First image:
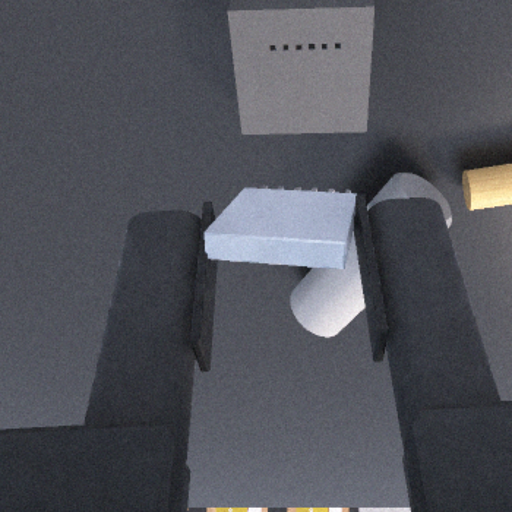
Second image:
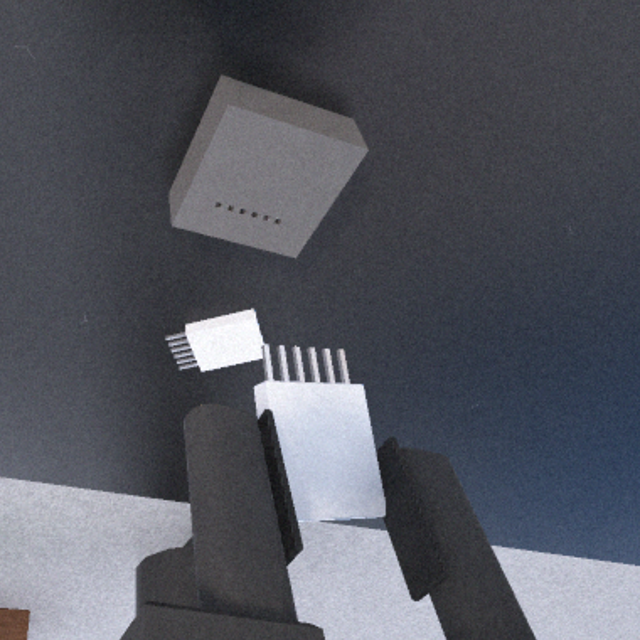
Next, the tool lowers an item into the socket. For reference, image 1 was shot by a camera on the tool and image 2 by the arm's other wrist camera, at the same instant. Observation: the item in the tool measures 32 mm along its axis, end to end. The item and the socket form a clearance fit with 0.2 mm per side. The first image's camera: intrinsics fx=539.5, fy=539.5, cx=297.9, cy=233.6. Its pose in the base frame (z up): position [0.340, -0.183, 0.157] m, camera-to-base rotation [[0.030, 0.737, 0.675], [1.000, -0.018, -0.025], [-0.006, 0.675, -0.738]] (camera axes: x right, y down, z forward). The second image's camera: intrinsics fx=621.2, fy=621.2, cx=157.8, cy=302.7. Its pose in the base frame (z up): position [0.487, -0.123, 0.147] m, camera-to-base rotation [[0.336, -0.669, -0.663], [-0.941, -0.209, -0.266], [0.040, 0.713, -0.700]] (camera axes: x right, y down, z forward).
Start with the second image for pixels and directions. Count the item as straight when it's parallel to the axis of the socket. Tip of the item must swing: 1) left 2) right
1

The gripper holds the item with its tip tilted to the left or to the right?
The tip is tilted to the right.

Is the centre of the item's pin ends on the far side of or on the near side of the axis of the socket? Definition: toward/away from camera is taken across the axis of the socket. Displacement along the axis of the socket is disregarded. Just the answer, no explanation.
Near side

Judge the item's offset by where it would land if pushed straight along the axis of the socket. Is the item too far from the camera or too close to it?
Too close to the camera, by 6.1 mm.

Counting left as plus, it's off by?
-4.7 mm

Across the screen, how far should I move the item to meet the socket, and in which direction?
4.7 mm to the left

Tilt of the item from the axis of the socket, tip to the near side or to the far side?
Near side

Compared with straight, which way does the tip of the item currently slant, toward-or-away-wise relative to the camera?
Toward the camera
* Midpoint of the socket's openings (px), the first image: (305, 47)
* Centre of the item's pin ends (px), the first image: (306, 190)
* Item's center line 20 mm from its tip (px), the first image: (288, 223)
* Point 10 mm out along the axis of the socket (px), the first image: (305, 63)
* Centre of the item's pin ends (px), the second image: (303, 347)
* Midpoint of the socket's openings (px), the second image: (248, 213)
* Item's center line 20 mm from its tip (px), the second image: (319, 450)
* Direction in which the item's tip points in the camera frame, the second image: [-0.06, -0.93, 0.37]
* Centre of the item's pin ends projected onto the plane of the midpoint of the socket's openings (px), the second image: (261, 191)
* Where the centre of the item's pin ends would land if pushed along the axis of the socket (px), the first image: (305, 73)

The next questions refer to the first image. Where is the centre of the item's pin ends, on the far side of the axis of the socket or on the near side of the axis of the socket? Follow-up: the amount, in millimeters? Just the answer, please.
7.7 mm to the far side

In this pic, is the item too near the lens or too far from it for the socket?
Too far
